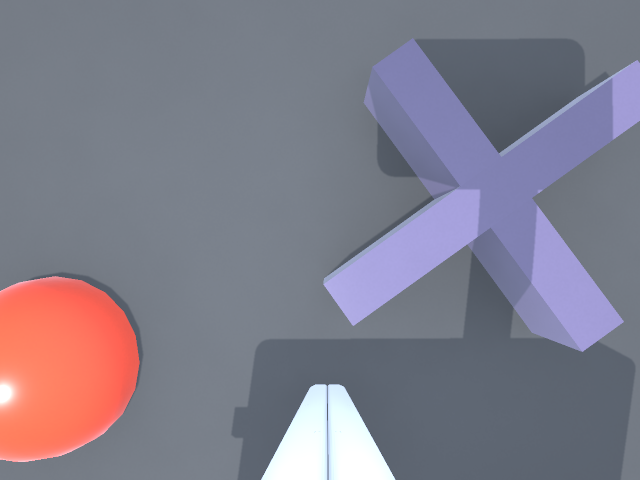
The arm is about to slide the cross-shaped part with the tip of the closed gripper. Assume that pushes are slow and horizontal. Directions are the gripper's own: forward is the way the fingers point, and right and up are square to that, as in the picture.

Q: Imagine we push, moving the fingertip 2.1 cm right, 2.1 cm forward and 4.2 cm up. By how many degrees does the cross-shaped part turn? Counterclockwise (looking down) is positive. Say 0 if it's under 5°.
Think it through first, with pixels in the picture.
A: The push goes from [327, 388] to [389, 241].
In the picture, it goes mostly up.
The center of mass is at [477, 198]. Projected to the push's height, it's at [472, 200].
The push's line passes left of the center of mass.
Pushing up, left of the center of mass, turns it clockwise.
Answer: -16
